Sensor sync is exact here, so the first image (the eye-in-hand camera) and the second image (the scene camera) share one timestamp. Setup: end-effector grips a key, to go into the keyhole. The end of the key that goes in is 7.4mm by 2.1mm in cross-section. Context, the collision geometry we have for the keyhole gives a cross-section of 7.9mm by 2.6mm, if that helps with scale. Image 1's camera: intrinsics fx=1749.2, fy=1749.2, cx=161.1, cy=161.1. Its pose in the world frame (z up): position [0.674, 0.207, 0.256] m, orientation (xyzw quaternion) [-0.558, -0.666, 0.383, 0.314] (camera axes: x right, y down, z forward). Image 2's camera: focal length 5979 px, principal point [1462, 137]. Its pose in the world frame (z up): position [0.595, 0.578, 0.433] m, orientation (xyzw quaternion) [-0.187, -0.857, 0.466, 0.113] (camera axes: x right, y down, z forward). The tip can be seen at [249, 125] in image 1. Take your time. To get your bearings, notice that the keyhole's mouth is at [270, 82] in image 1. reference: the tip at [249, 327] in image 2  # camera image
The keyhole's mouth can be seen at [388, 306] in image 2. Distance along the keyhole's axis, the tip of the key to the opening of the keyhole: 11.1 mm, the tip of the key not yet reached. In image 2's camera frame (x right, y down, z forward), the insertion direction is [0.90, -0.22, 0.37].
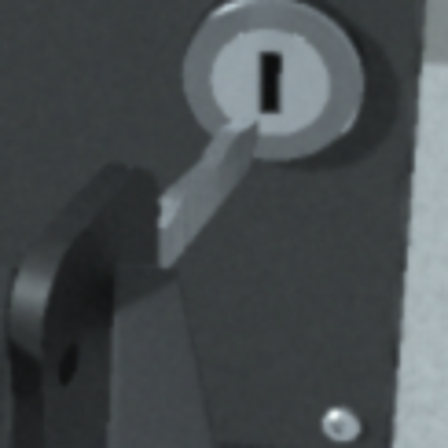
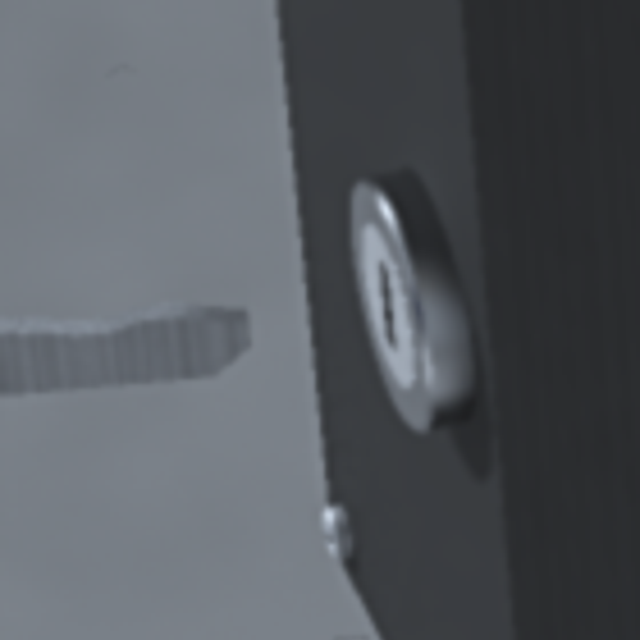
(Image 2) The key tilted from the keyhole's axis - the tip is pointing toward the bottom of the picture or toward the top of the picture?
down

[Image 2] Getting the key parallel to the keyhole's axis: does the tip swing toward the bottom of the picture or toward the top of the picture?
up

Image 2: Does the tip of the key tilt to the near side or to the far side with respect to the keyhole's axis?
near side

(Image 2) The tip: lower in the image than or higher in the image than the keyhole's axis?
higher

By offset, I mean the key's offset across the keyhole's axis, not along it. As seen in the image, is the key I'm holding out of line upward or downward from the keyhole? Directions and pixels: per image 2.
upward

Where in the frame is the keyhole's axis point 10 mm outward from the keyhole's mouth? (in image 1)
[258, 125]

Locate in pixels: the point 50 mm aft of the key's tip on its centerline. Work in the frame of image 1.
[30, 387]

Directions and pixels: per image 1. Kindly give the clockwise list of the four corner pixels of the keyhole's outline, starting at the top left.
[259, 50], [282, 52], [280, 114], [258, 112]

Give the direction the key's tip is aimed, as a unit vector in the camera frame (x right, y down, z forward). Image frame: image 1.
[0.41, -0.46, 0.78]

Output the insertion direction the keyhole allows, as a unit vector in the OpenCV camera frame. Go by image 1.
[0.18, -0.50, 0.85]

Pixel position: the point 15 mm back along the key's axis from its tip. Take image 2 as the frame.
[55, 345]

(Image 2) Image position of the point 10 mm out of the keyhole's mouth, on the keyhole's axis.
[265, 335]

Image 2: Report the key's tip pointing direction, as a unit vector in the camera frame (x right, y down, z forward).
[0.98, -0.09, 0.18]

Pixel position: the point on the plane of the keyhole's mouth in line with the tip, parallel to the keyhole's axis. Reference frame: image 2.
[384, 296]

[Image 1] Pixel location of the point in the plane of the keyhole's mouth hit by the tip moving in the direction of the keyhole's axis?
[263, 78]
